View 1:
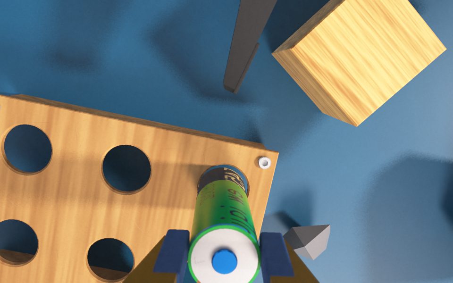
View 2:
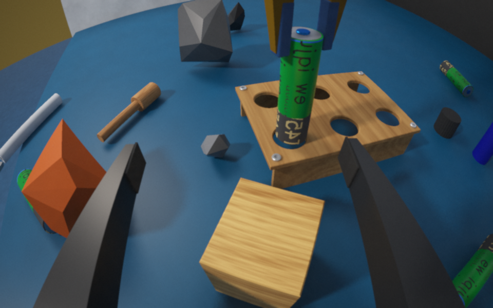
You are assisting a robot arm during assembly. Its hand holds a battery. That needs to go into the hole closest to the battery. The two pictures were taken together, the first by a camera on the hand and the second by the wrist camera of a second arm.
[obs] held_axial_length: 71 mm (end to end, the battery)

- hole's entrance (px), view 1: (223, 189)
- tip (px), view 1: (221, 190)
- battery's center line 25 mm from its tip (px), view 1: (222, 208)
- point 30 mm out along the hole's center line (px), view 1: (224, 211)
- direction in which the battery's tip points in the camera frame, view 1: [-0.01, -0.17, 0.99]
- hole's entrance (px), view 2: (289, 136)
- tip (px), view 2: (291, 133)
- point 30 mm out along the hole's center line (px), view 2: (294, 99)
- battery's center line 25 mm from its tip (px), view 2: (295, 103)
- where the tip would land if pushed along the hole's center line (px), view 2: (290, 136)
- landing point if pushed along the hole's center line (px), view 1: (221, 188)
